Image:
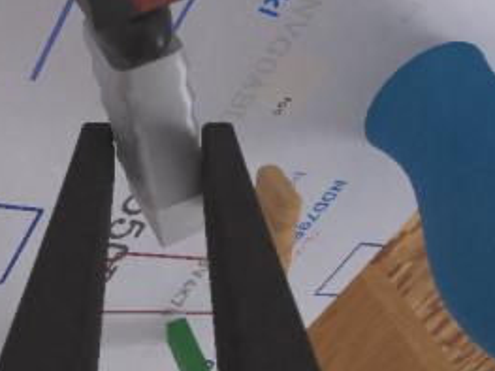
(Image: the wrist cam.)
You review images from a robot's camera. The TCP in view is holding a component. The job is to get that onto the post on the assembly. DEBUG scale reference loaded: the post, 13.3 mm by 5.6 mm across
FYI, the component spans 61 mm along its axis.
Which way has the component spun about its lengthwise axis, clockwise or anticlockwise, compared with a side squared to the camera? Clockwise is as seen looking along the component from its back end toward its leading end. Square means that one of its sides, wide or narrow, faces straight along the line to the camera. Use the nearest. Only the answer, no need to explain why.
anticlockwise
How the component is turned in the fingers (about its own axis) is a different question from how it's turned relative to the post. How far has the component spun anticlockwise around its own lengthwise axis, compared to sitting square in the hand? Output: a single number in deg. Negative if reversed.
+23
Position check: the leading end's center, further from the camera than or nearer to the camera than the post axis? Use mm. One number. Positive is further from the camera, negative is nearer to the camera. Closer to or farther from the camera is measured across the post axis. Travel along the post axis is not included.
-12
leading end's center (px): (168, 207)
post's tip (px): (280, 182)
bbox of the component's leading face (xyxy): [128, 169, 212, 249]
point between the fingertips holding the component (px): (157, 148)
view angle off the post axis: 43 degrees
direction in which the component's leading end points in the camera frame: [0.16, 0.71, 0.68]
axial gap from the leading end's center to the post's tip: 3 mm
